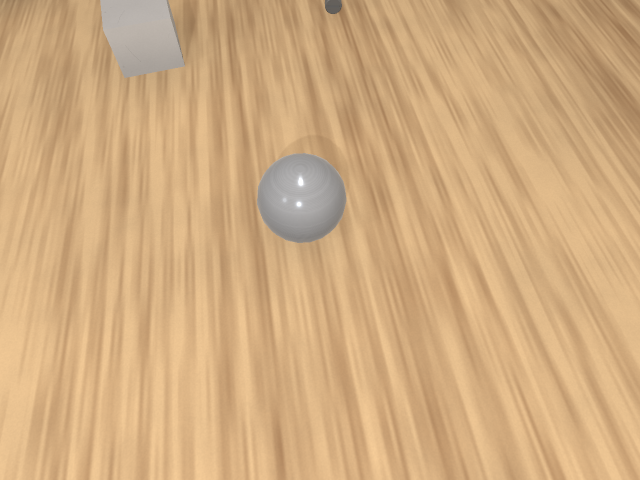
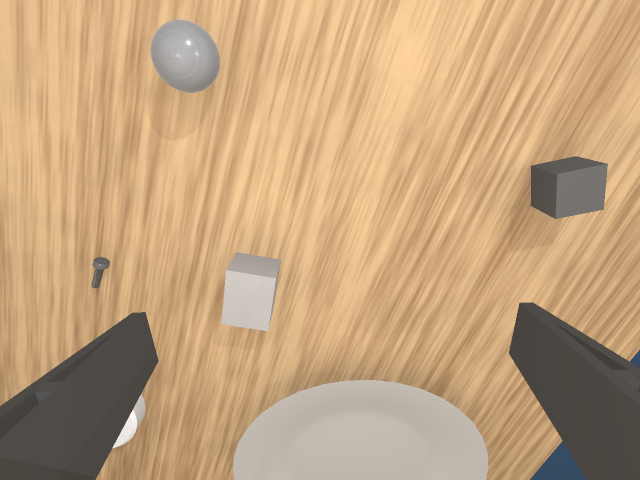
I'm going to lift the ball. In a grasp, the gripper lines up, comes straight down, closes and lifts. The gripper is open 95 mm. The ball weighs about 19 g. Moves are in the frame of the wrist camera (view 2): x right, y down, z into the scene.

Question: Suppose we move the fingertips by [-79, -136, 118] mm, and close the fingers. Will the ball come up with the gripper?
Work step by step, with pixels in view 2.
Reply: Open fingertips: [116, 58] and [272, 51]
Their height above the table: 21 mm
Way in: clear.
The fingers overlap it by 18 mm from their tips.
Width at the pads: 39 mm
Once gripped, the pads press on it about 10° from head-on.
Weight: about 19 g
Center of mass: [186, 57], 1 mm horizontally from the middle of where it's gripped
The pads can hold that.
Answer: Yes.

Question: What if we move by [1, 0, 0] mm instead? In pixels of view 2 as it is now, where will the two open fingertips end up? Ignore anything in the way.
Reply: [155, 337] and [517, 328]

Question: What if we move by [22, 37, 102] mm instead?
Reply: [280, 353] and [451, 349]

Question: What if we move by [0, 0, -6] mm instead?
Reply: [141, 343] and [527, 334]

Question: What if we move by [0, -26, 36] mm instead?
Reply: [199, 238] and [458, 231]
